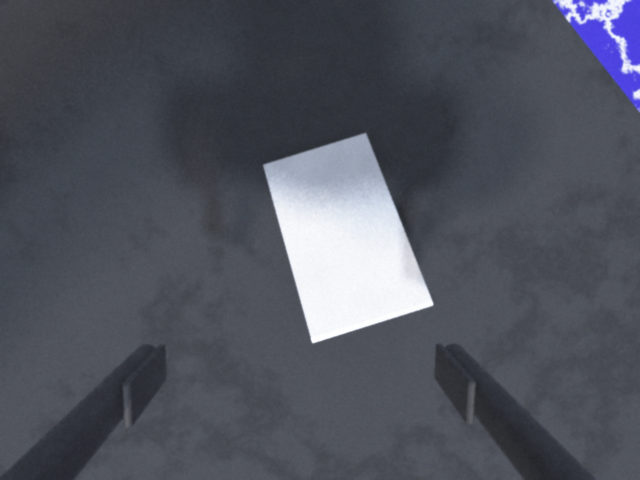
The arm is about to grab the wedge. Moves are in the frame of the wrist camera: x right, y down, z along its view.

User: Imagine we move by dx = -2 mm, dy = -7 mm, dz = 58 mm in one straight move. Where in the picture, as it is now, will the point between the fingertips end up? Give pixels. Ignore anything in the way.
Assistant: (302, 307)

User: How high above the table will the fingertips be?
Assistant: 31 mm

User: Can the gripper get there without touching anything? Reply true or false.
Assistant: false

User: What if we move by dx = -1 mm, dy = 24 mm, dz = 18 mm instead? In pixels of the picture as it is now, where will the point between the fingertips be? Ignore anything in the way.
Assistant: (302, 413)

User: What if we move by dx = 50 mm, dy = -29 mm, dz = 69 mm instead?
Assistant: (412, 258)
